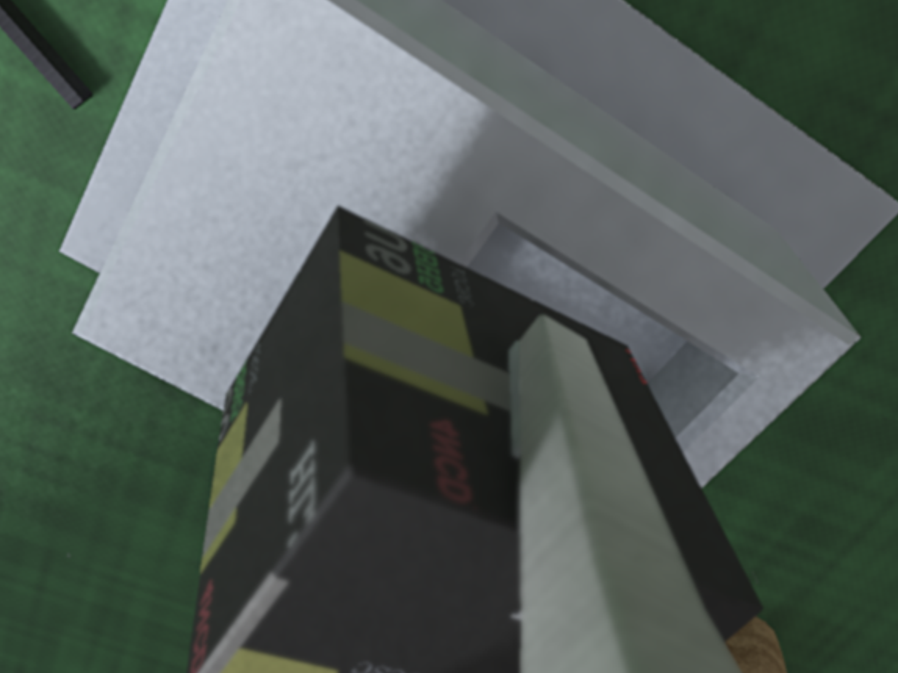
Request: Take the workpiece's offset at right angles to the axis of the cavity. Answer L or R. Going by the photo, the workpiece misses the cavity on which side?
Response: L

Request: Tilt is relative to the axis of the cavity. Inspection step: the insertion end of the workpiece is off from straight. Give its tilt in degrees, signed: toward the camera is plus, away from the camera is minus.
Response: 6°

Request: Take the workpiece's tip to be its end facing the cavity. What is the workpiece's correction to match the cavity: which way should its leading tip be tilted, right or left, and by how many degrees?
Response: Right, 10 degrees

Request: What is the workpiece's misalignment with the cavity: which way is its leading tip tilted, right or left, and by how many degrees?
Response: Left, 10 degrees

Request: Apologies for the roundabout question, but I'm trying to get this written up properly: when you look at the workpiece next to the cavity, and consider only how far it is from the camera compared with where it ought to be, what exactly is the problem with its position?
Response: It's too close to the camera

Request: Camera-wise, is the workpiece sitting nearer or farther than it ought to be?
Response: nearer
